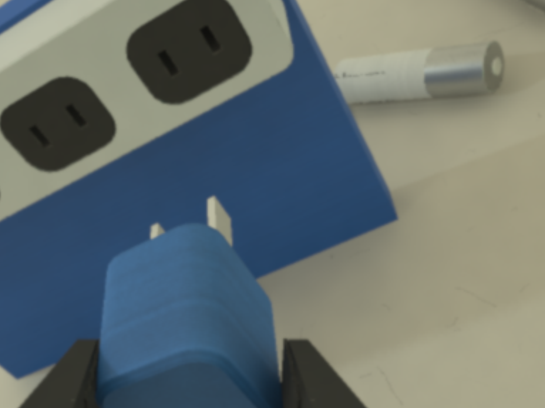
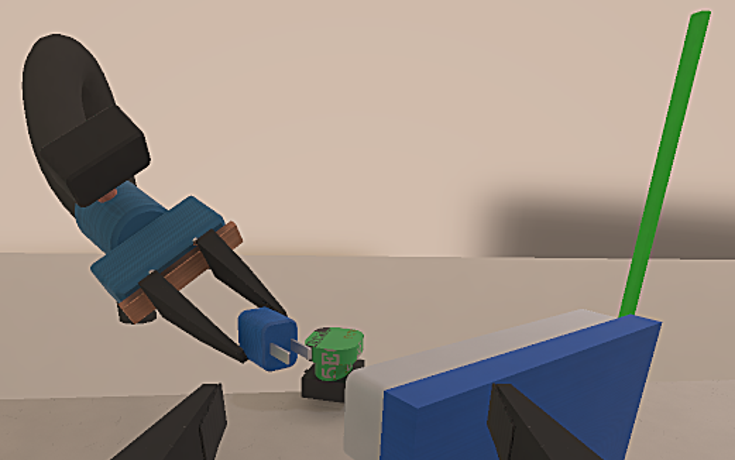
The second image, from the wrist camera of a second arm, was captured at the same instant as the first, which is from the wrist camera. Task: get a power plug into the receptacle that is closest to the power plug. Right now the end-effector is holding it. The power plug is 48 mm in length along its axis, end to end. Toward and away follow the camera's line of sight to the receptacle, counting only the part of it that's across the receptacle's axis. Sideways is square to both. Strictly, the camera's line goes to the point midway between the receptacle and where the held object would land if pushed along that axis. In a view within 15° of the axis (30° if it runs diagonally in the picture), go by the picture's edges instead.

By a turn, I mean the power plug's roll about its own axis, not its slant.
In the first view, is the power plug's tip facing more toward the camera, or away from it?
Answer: Away
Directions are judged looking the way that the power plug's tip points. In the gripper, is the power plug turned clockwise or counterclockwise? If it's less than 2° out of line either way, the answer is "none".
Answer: Counterclockwise
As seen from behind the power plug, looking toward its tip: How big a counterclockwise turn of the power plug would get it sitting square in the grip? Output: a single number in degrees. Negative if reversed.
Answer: -31
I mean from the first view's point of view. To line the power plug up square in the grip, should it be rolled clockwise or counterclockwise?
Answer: Clockwise
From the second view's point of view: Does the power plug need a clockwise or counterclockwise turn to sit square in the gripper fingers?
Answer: Counterclockwise
